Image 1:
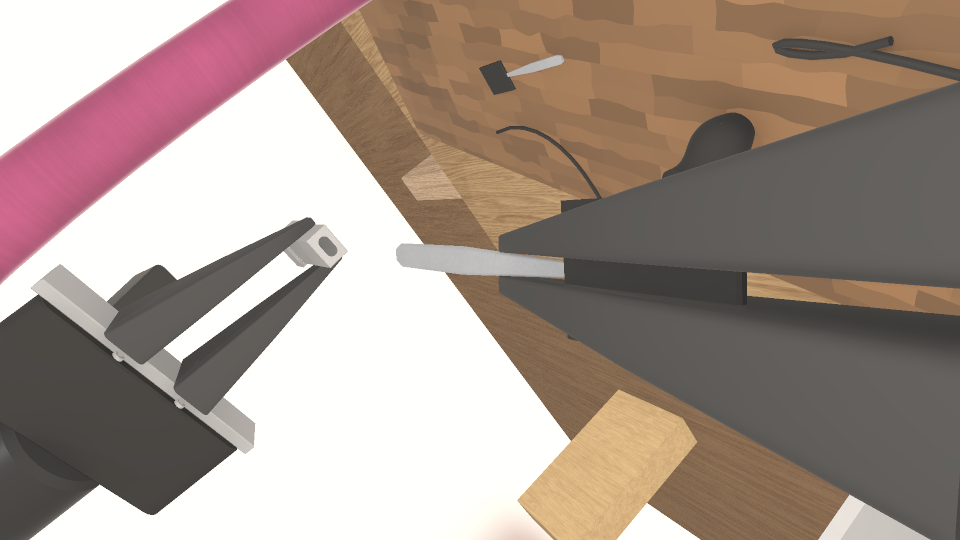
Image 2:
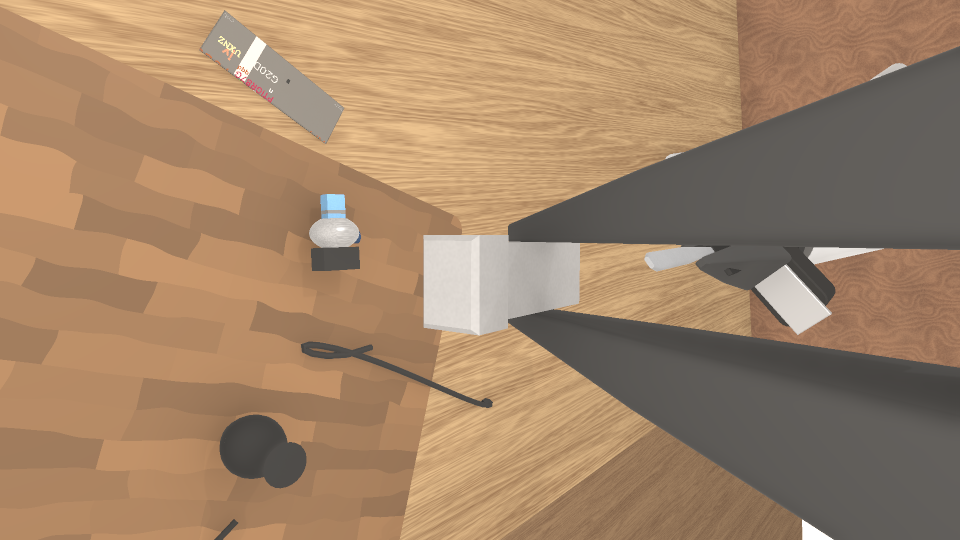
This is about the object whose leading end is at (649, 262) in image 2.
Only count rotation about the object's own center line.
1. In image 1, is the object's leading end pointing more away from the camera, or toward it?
away
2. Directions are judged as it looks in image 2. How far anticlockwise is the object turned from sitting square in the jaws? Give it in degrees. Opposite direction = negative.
-4.4
